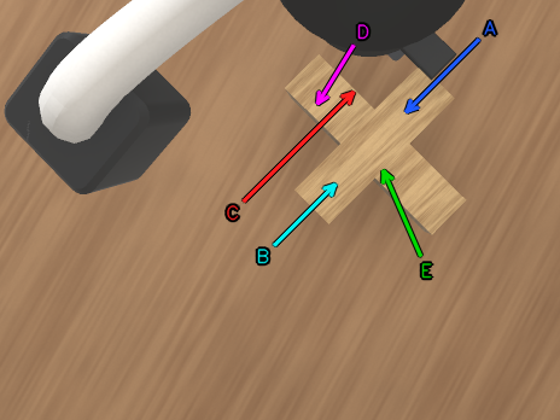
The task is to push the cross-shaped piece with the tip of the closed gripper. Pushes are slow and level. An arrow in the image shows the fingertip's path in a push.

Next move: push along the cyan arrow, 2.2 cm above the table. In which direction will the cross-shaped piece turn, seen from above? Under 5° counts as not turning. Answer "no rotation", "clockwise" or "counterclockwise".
no rotation
